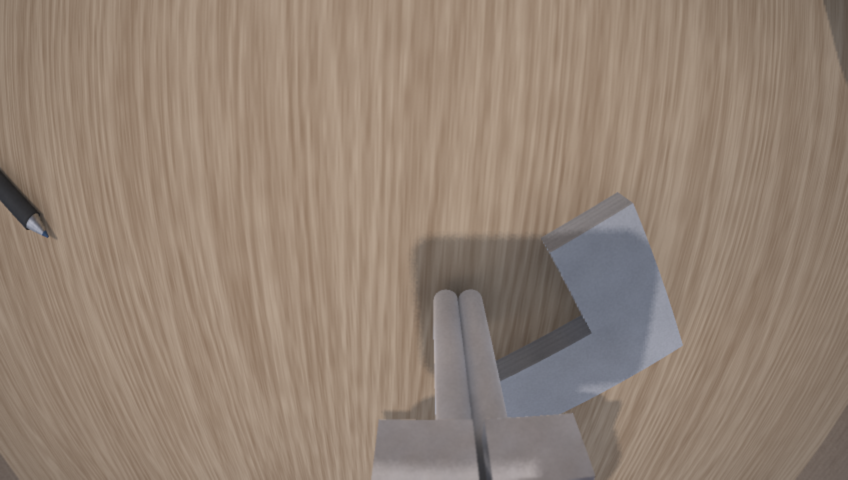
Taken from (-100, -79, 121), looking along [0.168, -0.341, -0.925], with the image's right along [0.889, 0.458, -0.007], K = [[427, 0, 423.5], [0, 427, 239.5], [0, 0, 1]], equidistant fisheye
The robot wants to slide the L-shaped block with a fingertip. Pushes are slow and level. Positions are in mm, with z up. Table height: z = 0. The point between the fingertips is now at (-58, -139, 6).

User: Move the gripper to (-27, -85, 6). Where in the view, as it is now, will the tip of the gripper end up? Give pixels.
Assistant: (629, 217)

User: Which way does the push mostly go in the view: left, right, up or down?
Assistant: right

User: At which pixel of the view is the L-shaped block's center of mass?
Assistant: (574, 344)

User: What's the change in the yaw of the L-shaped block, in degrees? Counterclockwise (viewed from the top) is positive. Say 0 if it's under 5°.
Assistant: -35
